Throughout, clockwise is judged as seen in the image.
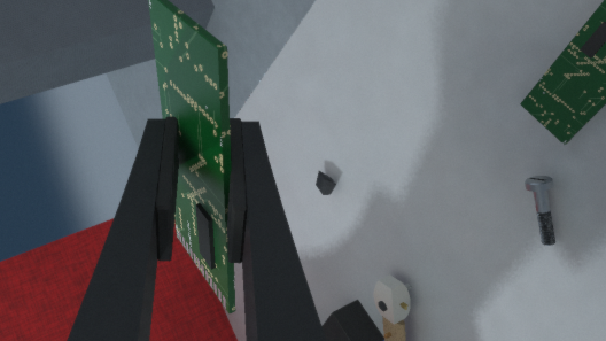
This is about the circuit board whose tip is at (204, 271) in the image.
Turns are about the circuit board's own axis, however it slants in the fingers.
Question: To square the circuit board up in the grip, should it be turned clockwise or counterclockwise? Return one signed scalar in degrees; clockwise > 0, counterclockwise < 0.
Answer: 28
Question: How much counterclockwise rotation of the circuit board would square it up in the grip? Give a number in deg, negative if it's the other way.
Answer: -28
